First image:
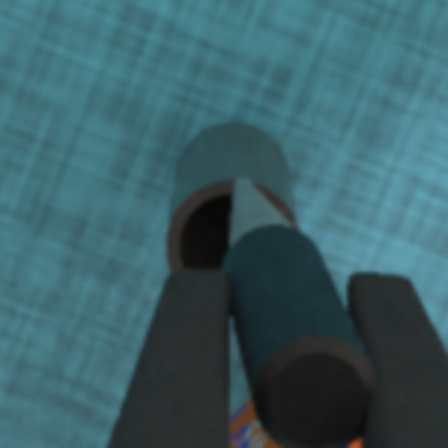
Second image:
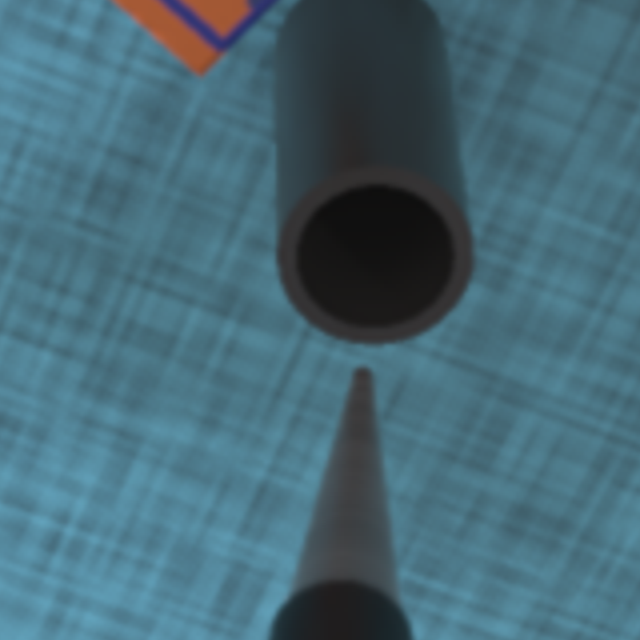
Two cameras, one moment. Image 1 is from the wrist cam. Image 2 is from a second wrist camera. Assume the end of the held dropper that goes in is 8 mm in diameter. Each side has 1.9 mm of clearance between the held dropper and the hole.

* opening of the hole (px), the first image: (233, 246)
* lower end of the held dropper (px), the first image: (242, 184)
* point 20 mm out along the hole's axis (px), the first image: (234, 291)
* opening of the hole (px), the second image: (375, 257)
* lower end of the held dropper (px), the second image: (362, 375)
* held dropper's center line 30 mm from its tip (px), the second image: (345, 585)
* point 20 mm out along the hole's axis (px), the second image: (385, 389)
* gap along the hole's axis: 4 mm
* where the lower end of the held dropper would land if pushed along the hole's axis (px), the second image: (361, 348)
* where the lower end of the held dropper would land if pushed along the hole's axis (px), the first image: (241, 177)
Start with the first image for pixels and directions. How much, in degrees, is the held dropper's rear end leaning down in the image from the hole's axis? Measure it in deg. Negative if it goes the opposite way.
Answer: 1
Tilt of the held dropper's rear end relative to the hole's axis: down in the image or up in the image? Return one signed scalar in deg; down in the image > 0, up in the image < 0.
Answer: 1
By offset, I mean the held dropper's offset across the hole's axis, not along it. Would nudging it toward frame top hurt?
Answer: Yes
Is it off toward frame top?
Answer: Yes
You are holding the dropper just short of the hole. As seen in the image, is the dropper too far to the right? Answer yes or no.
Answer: Yes
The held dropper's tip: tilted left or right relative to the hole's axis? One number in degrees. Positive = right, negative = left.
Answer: -4
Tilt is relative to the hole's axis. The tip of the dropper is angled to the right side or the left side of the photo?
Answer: It is angled to the left side.
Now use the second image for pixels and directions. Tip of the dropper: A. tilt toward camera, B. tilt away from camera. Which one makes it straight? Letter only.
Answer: A
